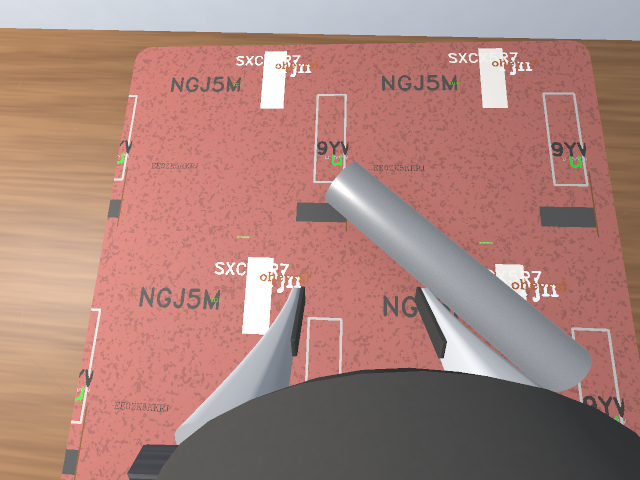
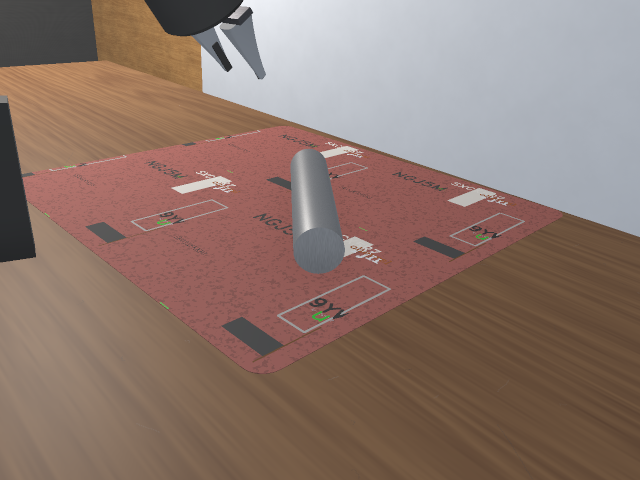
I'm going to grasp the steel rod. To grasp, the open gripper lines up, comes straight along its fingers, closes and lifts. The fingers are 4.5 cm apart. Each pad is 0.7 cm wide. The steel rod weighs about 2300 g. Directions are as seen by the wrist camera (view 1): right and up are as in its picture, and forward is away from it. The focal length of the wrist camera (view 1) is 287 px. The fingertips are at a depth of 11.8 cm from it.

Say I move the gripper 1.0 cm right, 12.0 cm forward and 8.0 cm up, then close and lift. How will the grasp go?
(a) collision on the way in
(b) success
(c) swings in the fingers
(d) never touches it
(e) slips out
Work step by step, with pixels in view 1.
Open fingertips: (324, 170) and (379, 169)
Their height above the table: 3.0 cm
Way in: clear.
The fingers overlap it by 1.6 cm from their tips.
They meet a corner or a slope.
That's too steep for friction to hold.
Answer: e

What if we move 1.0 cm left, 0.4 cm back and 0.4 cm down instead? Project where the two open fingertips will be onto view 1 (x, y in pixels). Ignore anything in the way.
(280, 304) and (394, 305)

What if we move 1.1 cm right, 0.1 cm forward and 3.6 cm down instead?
(331, 379) and (440, 381)
